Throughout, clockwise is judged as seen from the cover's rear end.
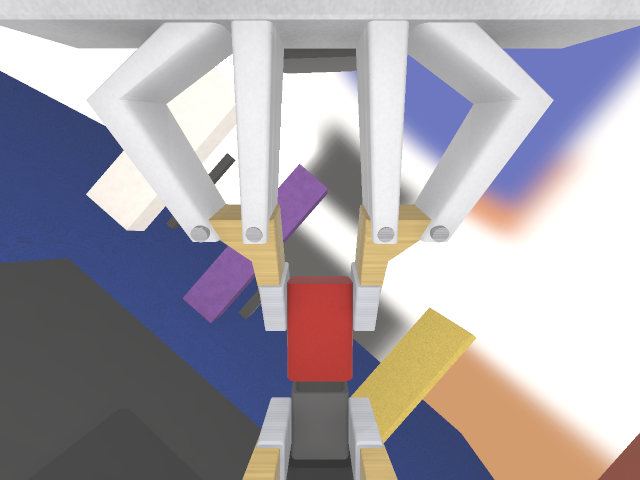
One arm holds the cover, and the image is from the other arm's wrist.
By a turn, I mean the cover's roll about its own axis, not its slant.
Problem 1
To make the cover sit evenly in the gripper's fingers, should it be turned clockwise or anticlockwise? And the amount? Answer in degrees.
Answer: 0°

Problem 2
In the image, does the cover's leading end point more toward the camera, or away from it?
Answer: away
